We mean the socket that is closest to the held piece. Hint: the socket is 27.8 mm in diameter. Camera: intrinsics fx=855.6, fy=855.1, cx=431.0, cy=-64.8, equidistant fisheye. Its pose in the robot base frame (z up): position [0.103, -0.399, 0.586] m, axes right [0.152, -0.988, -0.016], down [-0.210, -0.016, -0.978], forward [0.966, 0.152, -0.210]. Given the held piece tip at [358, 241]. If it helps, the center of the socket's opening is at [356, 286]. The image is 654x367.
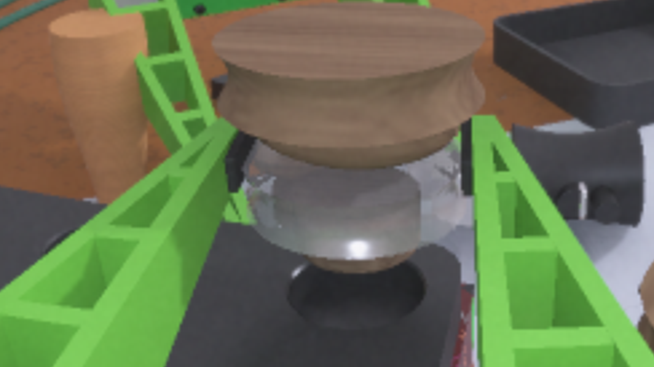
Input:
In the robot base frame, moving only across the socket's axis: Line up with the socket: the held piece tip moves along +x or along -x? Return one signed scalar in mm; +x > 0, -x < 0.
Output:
-1.9
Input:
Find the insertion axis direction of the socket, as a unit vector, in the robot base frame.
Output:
[0.00, 0.00, -1.00]
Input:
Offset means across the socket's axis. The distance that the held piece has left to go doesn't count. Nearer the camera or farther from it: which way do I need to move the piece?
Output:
Nearer the camera.
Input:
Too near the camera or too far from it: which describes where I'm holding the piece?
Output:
Too far from it.
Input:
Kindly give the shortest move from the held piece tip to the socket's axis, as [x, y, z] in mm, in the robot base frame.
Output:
[-1.9, 0.5, 0.0]
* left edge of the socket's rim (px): [288, 289]
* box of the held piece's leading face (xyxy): [298, 214, 417, 273]
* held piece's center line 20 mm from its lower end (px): [353, 152]
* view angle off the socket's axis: 55 degrees
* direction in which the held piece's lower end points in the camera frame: [0.01, 0.99, 0.17]
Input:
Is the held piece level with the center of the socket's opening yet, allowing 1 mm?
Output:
no
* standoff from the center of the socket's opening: 9.9 mm
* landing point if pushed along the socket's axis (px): [360, 281]
